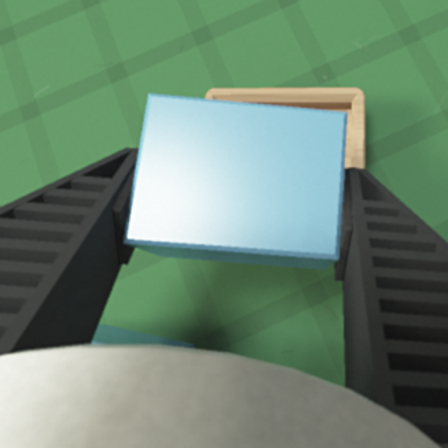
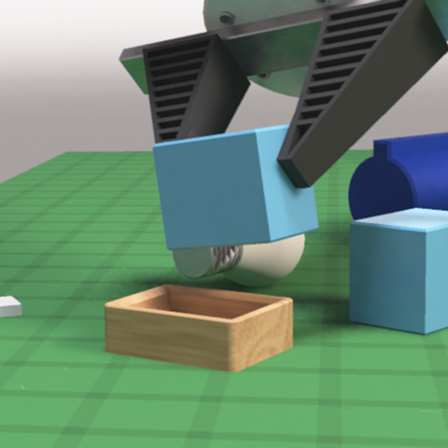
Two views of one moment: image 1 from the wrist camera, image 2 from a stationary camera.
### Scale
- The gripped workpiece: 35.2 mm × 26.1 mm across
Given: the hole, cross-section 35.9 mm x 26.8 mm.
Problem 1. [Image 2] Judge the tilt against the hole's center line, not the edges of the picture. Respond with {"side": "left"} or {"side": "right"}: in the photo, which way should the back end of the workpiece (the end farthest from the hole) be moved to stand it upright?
{"side": "right"}

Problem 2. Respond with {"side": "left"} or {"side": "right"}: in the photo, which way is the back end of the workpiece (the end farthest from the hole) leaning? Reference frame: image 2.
{"side": "left"}
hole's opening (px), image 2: [198, 301]
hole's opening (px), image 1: [281, 147]
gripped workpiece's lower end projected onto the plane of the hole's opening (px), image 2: [243, 291]

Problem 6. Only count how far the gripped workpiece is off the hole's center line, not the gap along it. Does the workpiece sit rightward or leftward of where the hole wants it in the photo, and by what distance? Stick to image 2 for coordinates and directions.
Rightward, 12.7 mm

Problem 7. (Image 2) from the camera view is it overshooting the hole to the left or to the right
to the right
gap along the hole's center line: 14.9 mm

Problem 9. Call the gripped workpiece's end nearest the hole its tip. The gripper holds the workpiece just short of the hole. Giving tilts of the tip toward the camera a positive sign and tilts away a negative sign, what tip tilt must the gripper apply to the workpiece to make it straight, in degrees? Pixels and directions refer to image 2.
-5°

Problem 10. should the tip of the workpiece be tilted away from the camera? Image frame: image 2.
yes
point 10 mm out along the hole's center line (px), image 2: [197, 266]
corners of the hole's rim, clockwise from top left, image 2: [118, 303], [170, 286], [278, 299], [229, 317]
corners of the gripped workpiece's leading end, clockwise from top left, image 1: [181, 145], [328, 158], [320, 265], [165, 253]
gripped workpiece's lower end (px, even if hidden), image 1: [249, 204]

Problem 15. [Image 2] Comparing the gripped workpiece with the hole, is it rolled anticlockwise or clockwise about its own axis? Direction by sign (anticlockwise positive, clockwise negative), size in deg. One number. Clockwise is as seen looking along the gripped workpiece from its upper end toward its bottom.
-3

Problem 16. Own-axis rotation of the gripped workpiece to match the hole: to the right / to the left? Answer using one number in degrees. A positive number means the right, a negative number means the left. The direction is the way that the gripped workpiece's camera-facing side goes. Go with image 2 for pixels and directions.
3
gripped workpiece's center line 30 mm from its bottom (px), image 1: [241, 174]
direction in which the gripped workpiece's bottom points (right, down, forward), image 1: [-0.08, 0.27, 0.96]
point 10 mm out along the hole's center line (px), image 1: [275, 136]
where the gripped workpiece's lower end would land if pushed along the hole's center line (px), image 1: [261, 215]
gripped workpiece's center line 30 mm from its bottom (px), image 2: [228, 137]

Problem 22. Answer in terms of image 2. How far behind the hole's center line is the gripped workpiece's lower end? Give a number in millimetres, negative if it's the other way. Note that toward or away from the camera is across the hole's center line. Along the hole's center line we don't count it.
13.0

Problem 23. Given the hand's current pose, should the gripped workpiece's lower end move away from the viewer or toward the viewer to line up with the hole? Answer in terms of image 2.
toward
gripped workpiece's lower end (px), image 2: [242, 240]

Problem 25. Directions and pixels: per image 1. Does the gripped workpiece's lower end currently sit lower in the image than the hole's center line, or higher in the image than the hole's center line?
lower
